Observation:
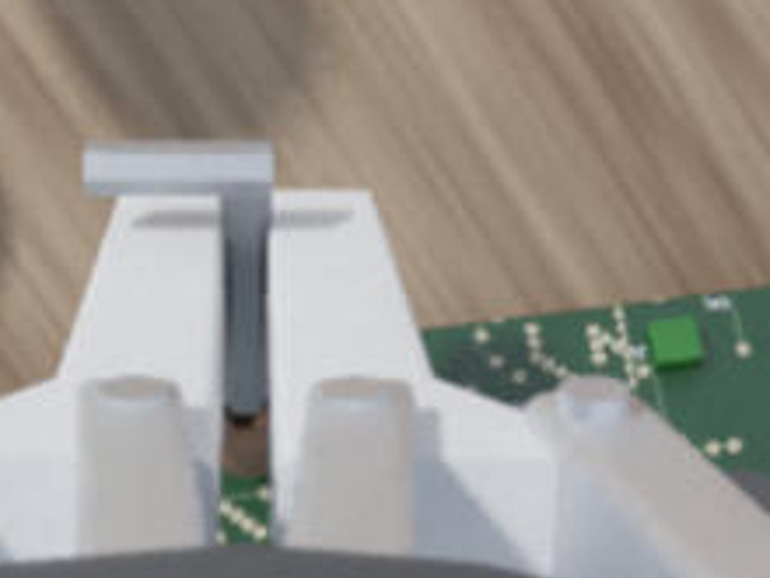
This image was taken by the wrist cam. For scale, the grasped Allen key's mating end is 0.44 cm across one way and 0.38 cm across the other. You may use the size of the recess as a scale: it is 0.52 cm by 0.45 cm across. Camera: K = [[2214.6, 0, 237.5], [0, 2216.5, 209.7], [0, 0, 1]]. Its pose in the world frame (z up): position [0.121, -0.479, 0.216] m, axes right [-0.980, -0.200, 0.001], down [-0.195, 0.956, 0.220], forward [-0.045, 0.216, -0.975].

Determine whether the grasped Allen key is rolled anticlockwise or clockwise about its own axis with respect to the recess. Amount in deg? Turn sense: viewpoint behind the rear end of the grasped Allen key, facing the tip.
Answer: 5° clockwise
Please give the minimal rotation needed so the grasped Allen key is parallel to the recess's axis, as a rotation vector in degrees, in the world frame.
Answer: [-4, 3, 4]
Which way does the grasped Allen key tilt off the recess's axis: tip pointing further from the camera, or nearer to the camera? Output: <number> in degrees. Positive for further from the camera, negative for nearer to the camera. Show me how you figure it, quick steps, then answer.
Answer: Tip at (245, 397)
30 mm back along its center line: (246, 219)
If it were straight, that would be at (214, 236)
The difference has a component of 12.5 px further from the camera
At about 10.32 px/mm, that's 12.5 / 10.32 = 1.2 mm
Its rear end leans asin(1.2 / 30) = 2° that way, so its tip points nearer to the camera
Answer: -2
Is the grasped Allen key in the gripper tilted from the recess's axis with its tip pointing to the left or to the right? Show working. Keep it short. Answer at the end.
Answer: Tip at (245, 397)
30 mm back along its center line: (246, 219)
If it were straight, that would be at (214, 236)
The difference has a component of 34.0 px to the right
At about 12.04 px/mm, that's 34.0 / 12.04 = 2.8 mm
Its rear end leans asin(2.8 / 30) = 5° that way, so its tip points to the left
Answer: left
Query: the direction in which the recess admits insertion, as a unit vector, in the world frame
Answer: [-0.23, 0.66, -0.72]
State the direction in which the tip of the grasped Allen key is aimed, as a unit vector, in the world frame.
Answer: [-0.15, 0.72, -0.68]
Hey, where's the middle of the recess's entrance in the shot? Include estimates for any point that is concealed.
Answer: (247, 407)
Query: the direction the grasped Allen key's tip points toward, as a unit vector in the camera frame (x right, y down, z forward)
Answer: [0.00, 0.56, 0.83]
